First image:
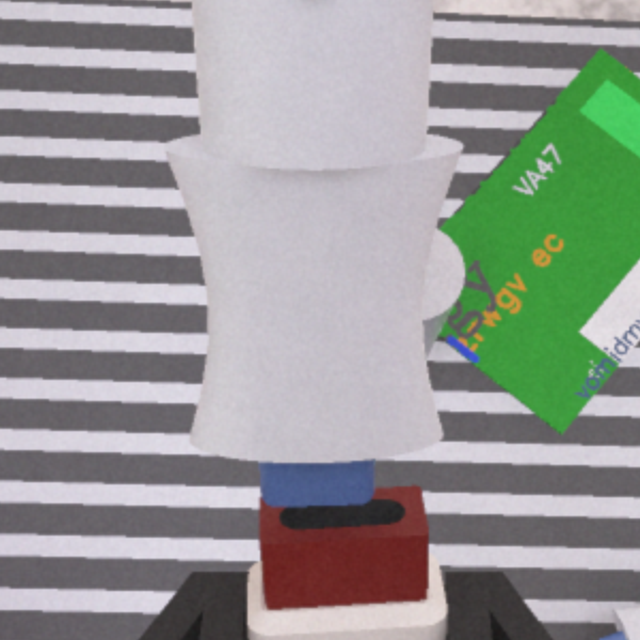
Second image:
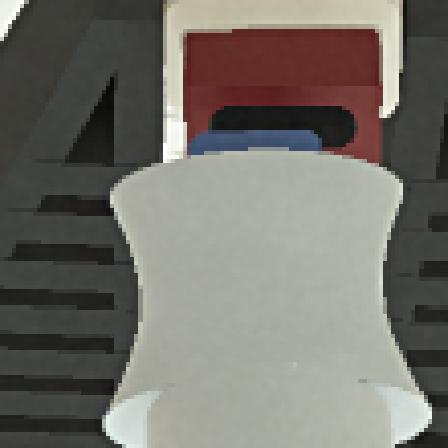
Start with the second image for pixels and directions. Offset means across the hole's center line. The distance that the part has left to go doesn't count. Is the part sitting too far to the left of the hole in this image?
Yes
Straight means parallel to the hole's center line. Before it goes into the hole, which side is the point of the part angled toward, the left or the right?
It's angled toward the left.
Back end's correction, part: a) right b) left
b
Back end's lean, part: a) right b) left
a
